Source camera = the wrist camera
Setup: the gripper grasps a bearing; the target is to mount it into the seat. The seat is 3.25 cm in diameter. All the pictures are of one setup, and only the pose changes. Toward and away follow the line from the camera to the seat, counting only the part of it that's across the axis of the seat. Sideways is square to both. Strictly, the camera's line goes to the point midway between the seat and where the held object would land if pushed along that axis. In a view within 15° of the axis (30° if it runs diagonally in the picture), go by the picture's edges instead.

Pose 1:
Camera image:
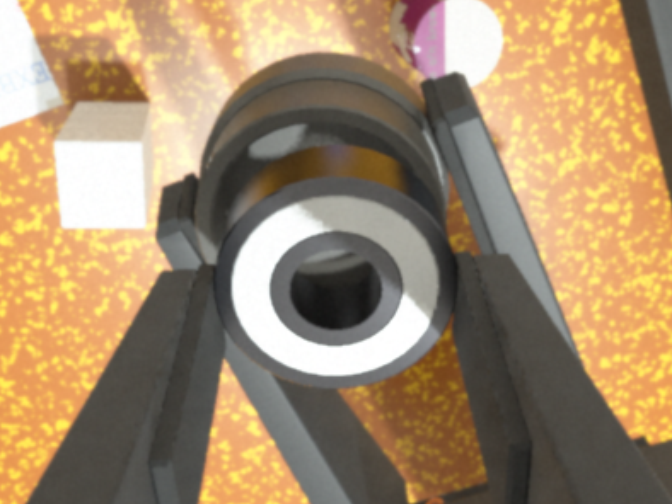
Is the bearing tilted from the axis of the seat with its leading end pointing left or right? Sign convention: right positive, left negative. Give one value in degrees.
-2

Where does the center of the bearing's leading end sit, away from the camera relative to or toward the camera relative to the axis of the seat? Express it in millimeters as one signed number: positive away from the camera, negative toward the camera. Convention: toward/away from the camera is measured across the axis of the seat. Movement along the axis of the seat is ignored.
-0.4
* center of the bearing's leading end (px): (334, 251)
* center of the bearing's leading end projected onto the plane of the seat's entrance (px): (336, 226)

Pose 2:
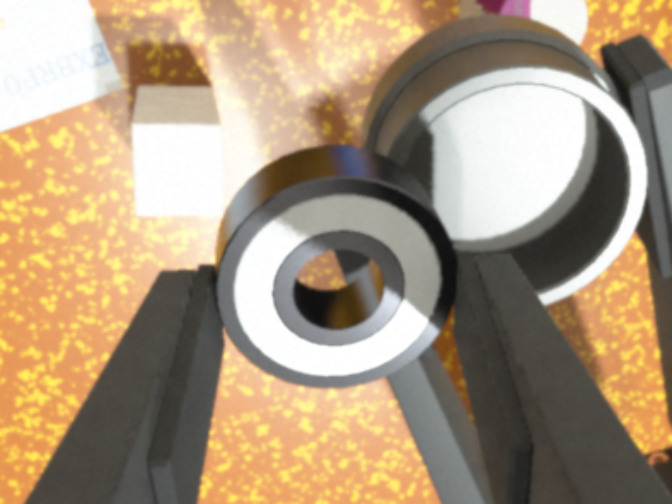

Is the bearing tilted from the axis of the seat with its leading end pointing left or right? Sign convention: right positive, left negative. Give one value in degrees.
-6

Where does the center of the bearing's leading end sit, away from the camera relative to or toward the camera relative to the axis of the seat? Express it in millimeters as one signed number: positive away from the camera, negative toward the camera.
0.5
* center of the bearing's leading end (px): (329, 252)
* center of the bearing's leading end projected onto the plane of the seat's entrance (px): (329, 245)

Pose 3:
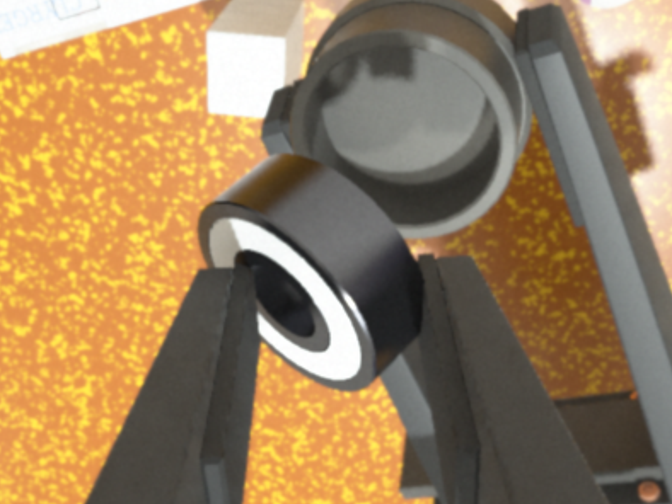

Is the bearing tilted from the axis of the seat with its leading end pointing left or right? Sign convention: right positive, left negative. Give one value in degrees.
21

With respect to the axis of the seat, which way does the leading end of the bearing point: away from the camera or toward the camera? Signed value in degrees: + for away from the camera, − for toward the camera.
-22

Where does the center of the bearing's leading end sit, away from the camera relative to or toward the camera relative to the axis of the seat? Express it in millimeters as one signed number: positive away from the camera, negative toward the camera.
2.1
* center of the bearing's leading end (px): (336, 252)
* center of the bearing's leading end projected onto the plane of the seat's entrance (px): (383, 147)

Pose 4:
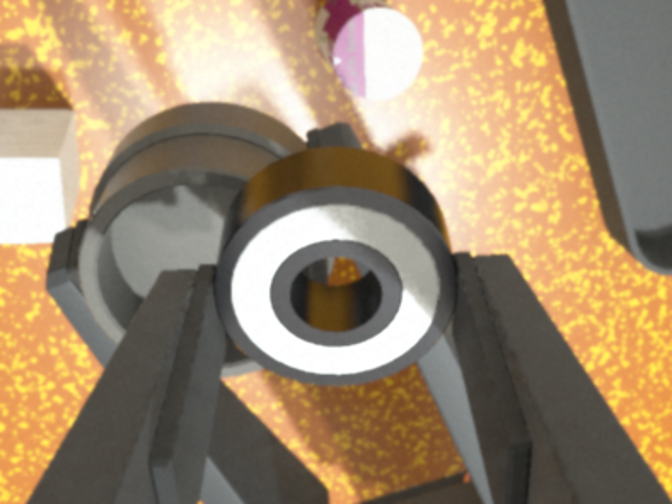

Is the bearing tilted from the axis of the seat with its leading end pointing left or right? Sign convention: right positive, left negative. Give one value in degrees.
0

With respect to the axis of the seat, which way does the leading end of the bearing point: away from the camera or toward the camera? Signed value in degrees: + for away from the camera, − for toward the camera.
-3

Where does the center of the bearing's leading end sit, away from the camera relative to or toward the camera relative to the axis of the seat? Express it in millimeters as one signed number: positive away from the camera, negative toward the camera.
-11.7
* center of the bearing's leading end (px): (334, 249)
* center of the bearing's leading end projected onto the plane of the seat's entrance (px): (334, 228)

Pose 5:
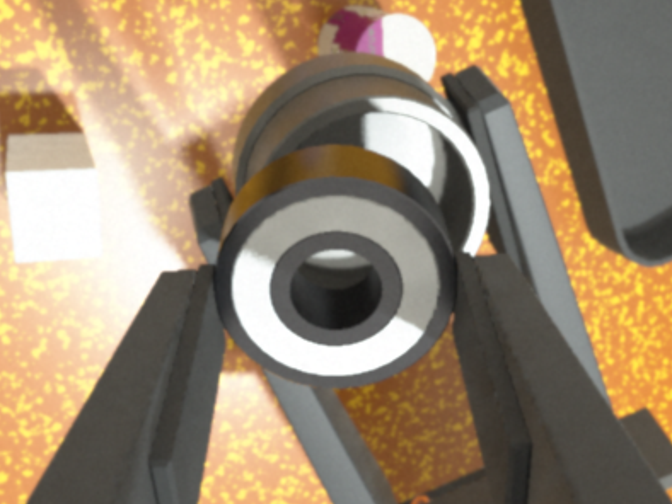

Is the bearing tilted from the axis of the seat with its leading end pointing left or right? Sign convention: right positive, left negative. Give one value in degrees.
9

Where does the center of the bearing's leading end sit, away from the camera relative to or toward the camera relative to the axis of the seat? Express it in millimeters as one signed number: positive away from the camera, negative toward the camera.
-3.2
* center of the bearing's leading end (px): (334, 251)
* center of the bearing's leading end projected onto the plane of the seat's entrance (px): (322, 219)

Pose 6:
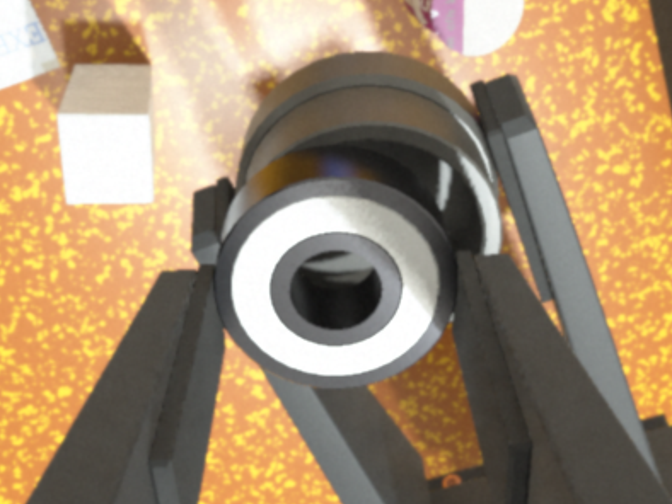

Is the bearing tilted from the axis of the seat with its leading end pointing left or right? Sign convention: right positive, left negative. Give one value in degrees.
-1

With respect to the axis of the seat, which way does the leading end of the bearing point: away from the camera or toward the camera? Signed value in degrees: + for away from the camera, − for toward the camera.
5
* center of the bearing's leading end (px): (334, 251)
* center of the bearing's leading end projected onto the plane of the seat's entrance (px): (334, 246)

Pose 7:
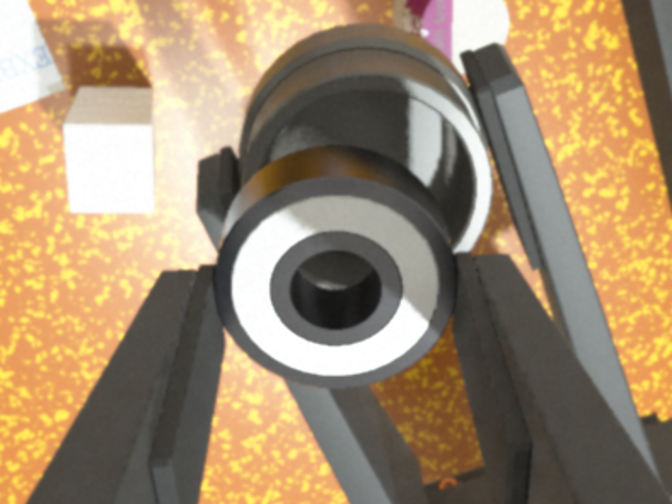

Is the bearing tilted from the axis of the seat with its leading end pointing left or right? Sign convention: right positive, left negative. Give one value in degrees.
0

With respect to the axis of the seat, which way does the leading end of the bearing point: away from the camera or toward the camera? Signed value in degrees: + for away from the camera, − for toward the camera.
0

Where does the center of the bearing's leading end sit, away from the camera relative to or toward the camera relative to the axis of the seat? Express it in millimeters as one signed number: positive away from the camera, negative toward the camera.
3.4
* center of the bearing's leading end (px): (335, 251)
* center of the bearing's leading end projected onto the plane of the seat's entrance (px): (334, 219)

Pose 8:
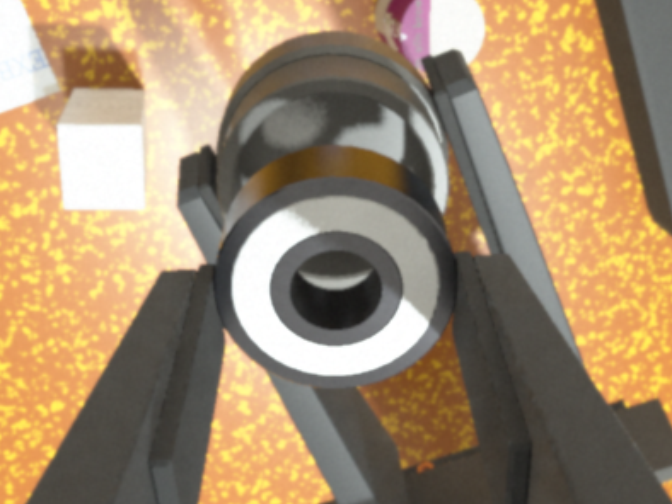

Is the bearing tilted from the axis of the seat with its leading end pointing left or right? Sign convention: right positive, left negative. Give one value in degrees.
0

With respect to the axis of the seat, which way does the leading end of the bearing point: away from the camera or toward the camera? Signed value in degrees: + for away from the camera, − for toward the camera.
0

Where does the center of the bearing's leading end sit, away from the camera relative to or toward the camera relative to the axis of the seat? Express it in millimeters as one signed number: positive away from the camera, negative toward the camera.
0.0
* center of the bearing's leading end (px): (334, 251)
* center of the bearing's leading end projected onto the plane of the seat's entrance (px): (333, 191)
